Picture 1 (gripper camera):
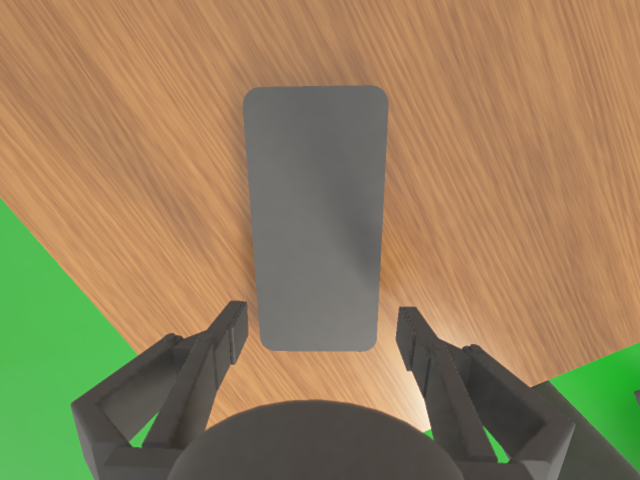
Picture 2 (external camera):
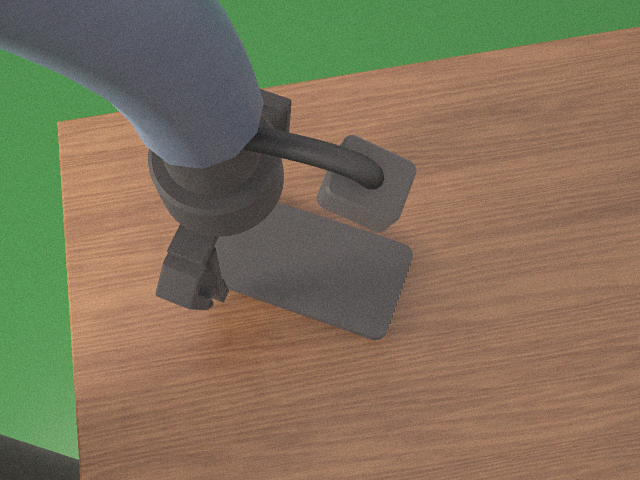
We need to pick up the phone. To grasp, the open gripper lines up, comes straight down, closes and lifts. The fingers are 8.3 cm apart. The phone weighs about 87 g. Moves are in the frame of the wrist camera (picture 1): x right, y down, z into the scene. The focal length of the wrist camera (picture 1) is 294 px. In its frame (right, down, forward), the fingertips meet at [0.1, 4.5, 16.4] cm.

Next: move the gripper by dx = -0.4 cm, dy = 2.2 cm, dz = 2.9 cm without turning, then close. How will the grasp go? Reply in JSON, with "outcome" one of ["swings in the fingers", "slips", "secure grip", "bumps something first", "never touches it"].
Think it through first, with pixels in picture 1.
Open fingertips: [253, 340] and [379, 344]
Their height above the table: 0.7 cm
Way in: clear.
The fingers overlap it by 0.3 cm from their tips.
Width at the pads: 7.4 cm
Once gripped, the pads press on it head-on.
Weight: about 87 g
Center of mass: [317, 233], 7.1 cm horizontally from the middle of where it's gripped
The pads can hold that.
Answer: {"outcome": "secure grip"}

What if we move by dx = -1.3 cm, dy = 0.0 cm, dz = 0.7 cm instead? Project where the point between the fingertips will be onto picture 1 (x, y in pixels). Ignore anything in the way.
[300, 317]

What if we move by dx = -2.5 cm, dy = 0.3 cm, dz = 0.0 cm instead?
[277, 326]

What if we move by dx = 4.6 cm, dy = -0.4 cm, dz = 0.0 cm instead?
[404, 313]

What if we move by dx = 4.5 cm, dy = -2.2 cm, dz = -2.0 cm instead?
[413, 286]

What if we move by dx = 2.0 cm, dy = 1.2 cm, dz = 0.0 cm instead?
[358, 342]
